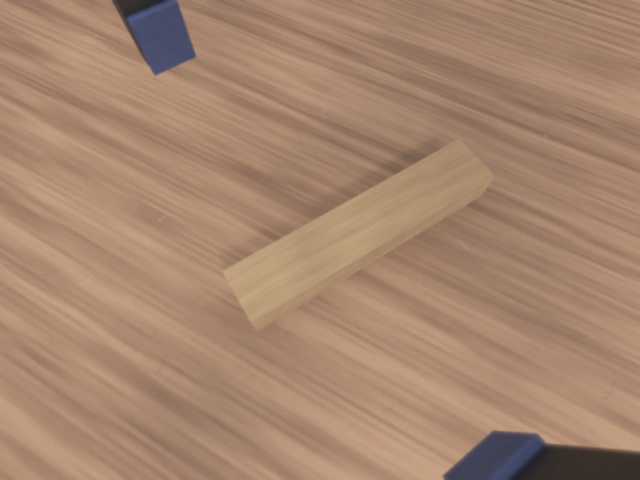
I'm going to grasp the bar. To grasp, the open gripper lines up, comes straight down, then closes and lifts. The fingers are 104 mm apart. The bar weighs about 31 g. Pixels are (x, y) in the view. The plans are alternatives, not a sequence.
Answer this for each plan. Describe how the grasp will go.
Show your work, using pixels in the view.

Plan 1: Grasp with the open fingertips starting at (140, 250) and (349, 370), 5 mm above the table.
Way in: clear.
The fingers overlap it by 11 mm from their tips.
They meet a corner or a slope.
That's too steep for friction to hold.
Answer: It slips out as the fingers close.

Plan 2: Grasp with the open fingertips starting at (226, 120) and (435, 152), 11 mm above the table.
Way in: a finger hits the bar at (438, 151).
Answer: A finger hits the bar on the way in.

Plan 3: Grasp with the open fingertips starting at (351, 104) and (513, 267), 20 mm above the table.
Way in: clear.
Between the pads: nothing. They close 3 mm short of it.
Answer: The fingers miss it, and close on air.

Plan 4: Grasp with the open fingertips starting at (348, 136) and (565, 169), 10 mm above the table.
Way in: clear.
The fingers overlap it by 7 mm from their tips.
They meet a corner or a slope.
That's too steep for friction to hold.
Answer: It slips out as the fingers close.

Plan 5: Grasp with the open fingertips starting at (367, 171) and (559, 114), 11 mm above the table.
Way in: clear.
The fingers overlap it by 6 mm from their tips.
They only catch its edge, so the first finger pushes it aside.
Answer: A finger catches its edge, and pushes it aside.

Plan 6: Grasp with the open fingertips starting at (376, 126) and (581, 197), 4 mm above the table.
Way in: clear.
The fingers overlap it by 13 mm from their tips.
They only catch its edge, so the first finger pushes it aside.
Answer: A finger catches its edge, and pushes it aside.

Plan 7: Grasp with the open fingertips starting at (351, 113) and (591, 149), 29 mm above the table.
Way in: clear.
Between the pads: nothing. They close 12 mm short of it.
Answer: The fingers miss it, and close on air.
